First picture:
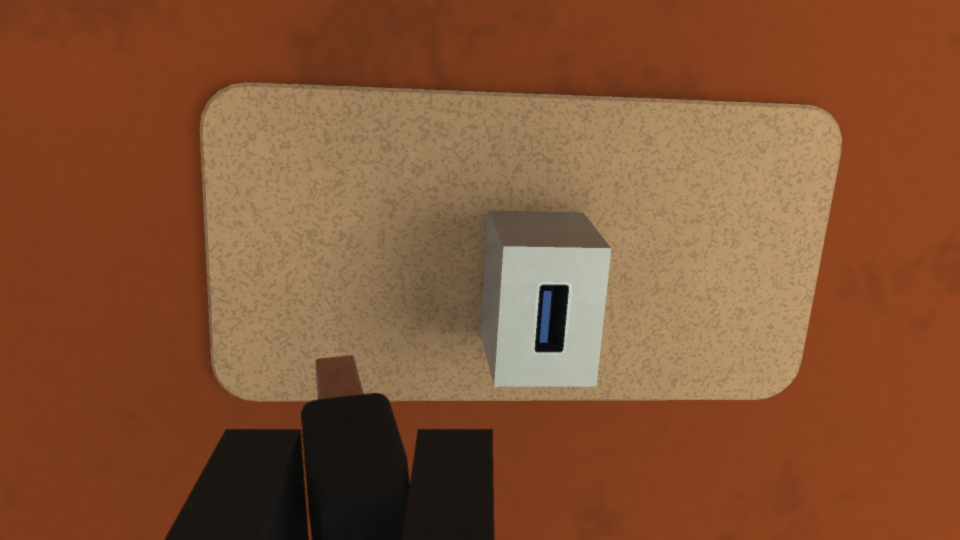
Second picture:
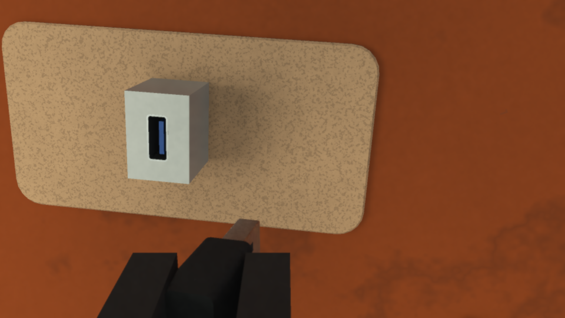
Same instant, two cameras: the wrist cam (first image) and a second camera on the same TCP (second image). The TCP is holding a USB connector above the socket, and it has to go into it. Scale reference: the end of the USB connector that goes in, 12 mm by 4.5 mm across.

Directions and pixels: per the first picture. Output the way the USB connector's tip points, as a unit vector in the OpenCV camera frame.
[-0.25, -0.35, 0.91]

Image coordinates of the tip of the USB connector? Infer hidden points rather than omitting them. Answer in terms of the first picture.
(337, 401)

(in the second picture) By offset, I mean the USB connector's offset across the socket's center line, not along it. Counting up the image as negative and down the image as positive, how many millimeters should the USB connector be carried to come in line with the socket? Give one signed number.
-9.4 mm

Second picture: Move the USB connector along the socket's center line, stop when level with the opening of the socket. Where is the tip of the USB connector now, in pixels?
(277, 174)

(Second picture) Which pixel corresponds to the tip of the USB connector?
(249, 246)

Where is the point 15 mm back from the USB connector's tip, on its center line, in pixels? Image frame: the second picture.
(223, 283)

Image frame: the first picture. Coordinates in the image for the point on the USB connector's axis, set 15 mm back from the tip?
(351, 470)

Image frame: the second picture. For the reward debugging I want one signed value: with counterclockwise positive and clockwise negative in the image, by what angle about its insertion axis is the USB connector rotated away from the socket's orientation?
3.2°

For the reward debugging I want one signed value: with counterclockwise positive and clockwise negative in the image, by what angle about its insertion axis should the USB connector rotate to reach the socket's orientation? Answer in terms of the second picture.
-3.2°

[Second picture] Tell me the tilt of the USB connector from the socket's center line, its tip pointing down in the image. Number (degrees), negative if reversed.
1.1

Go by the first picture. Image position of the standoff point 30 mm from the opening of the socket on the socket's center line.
(590, 401)

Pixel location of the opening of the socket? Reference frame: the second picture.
(157, 138)

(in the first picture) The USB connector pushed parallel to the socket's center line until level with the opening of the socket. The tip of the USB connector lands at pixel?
(347, 275)

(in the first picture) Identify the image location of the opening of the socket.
(551, 318)

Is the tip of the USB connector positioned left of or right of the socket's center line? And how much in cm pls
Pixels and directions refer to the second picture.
3.41 cm right

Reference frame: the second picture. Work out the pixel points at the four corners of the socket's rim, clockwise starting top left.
(148, 115), (165, 117), (166, 160), (149, 158)

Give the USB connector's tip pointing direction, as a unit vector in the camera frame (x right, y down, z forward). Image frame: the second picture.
[0.25, -0.28, 0.93]

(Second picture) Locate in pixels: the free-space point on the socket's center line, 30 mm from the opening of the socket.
(112, 173)

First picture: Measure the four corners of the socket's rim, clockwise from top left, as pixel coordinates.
(539, 284), (569, 284), (563, 352), (534, 352)
